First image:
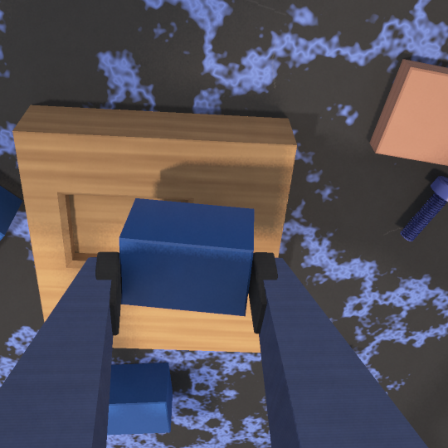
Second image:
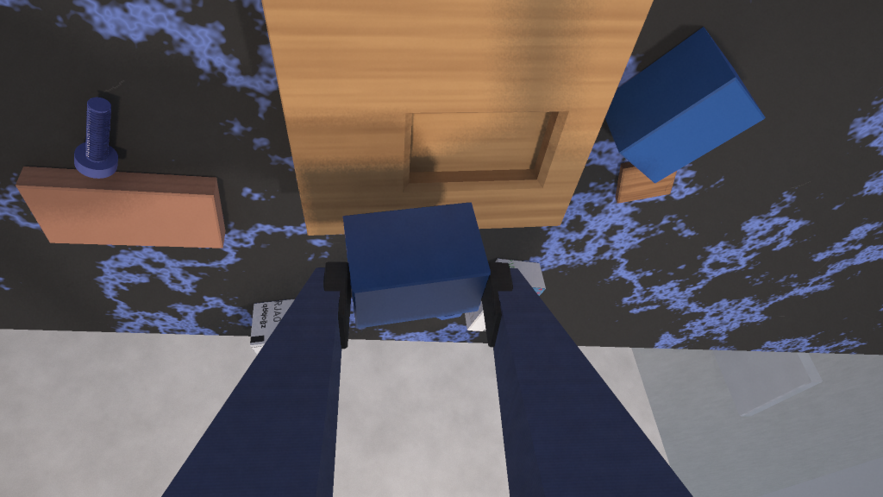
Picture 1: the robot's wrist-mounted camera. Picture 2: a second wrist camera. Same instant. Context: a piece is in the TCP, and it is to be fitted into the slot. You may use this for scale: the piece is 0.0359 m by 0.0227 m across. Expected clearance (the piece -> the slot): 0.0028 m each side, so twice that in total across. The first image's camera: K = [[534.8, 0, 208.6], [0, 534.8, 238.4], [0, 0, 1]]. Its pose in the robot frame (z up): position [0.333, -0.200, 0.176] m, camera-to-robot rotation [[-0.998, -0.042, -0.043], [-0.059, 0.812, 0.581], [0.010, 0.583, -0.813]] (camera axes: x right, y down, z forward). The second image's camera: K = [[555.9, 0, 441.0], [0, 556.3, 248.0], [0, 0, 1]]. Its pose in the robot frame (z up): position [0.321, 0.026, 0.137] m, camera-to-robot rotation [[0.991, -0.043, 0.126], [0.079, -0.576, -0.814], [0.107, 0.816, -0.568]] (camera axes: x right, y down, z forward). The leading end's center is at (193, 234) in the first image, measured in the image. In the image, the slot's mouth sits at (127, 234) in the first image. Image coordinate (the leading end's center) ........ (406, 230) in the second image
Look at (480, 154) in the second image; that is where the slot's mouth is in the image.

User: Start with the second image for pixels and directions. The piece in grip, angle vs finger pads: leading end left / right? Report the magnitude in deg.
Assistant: 9 deg left

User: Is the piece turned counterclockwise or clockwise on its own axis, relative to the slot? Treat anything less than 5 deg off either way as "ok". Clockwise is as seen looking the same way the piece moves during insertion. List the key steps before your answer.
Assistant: Across its leading end, its midline runs from (346, 237) to (464, 223)
Matched to the slot, that would run from (346, 237) to (464, 223)
So it's rolled about 0°
Answer: ok

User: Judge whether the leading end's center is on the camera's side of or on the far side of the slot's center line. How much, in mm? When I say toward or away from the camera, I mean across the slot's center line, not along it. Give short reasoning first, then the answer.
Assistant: The second image: leading end at (406, 230), slot at (480, 154)
The first image: leading end at (193, 234), slot at (127, 234)
Let g be the gap along the axis, d the offset away from the second image's camera, and s the offset to the right in the second image
s ≈ -24.8 mm
In the second image it looks 16.9 mm out along the axis: 0.73 g + 0.68 d + 0.07 s = 16.9
In the first image it looks -3.9 mm out along the axis: 0.59 g - 0.76 d + 0.29 s = -3.9
Solving: g = 17.2 mm, d = 9.0 mm
Answer: 9.0 mm to the far side

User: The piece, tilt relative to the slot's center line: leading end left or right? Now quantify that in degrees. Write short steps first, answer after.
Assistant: Leading end at (406, 230)
20 mm back along its center line: (418, 290)
If it were straight, that would be at (412, 289)
The difference has a component of 5.8 px right
At about 3.65 px/mm, that's 5.8 / 3.65 = 1.6 mm
Its rear end leans asin(1.6 / 20) = 5° that way, so its leading end points left
Answer: 5 deg left

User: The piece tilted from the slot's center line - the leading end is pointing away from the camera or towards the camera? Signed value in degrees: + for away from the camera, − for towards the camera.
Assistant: -4

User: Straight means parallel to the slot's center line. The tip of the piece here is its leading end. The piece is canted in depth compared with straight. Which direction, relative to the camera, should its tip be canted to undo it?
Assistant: Away from the camera
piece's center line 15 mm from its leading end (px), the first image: (187, 261)
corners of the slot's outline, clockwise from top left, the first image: (63, 197), (187, 202), (185, 268), (71, 263)
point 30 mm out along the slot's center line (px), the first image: (116, 291)
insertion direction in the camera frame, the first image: [-0.01, -0.58, 0.81]
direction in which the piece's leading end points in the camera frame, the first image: [0.08, -0.53, 0.85]
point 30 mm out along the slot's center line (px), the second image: (497, 235)
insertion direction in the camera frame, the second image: [-0.11, -0.82, 0.57]
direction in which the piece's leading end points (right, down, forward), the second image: [-0.19, -0.84, 0.50]
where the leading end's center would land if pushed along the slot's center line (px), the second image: (402, 186)
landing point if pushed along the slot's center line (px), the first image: (193, 205)

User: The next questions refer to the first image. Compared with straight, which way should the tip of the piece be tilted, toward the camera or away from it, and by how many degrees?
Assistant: Toward the camera, 3°

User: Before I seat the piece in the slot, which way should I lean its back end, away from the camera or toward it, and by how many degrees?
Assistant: Away from the camera, by 3 degrees.
